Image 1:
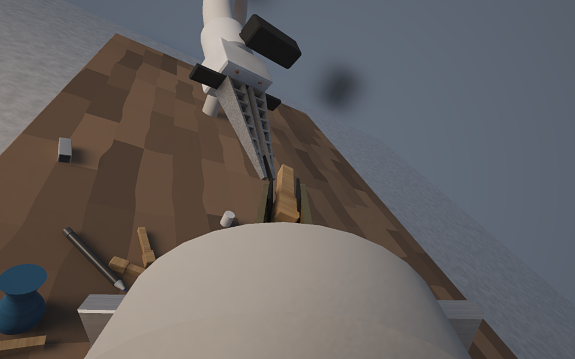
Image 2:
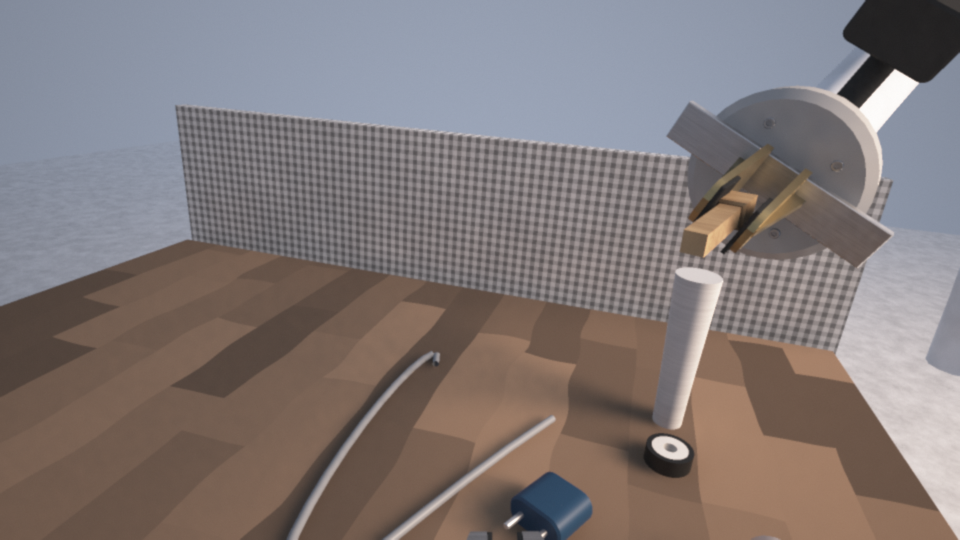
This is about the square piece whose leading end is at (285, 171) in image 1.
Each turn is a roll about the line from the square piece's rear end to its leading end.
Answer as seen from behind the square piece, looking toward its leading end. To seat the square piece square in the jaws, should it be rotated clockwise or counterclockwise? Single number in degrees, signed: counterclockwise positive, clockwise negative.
+25.9
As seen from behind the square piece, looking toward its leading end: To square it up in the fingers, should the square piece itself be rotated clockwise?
no
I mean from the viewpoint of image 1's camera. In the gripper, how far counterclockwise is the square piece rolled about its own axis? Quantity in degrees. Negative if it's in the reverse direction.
-25.9
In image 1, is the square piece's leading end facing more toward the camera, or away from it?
away
